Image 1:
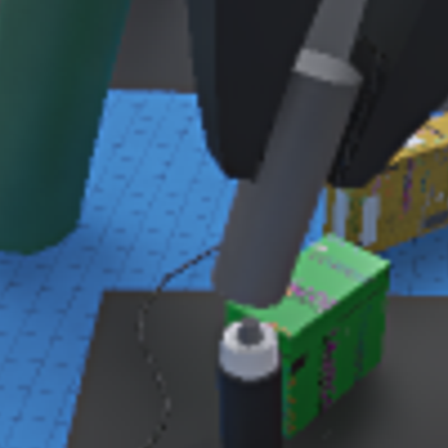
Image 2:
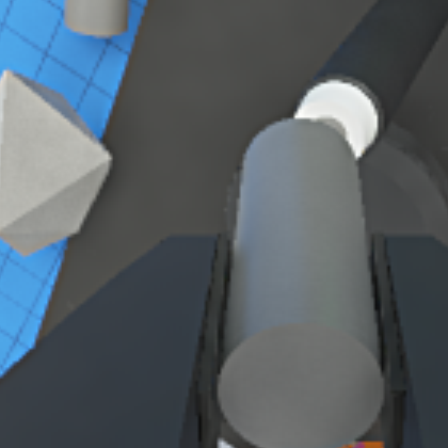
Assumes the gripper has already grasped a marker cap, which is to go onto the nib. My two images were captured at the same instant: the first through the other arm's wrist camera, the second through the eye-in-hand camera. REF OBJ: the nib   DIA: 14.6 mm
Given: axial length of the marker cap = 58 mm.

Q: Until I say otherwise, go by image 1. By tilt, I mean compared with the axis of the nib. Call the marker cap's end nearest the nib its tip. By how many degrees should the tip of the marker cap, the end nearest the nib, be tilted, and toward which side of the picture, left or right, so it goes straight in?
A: 15.9° to the right
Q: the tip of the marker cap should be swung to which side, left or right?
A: right
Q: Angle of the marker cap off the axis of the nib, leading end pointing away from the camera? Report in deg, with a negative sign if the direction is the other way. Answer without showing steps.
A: -6.1
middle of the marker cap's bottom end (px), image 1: [247, 286]
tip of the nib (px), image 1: [249, 321]
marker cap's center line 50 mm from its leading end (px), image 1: [309, 97]
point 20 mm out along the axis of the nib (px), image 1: [248, 254]
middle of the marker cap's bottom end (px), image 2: [300, 170]
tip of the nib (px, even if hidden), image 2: [319, 146]
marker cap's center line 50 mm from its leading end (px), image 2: [301, 352]
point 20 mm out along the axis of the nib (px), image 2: [284, 198]
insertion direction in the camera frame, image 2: [0.29, -0.45, 0.84]
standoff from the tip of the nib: 10.5 mm
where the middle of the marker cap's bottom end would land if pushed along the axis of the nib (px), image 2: [318, 144]
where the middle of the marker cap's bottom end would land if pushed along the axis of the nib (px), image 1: [247, 321]
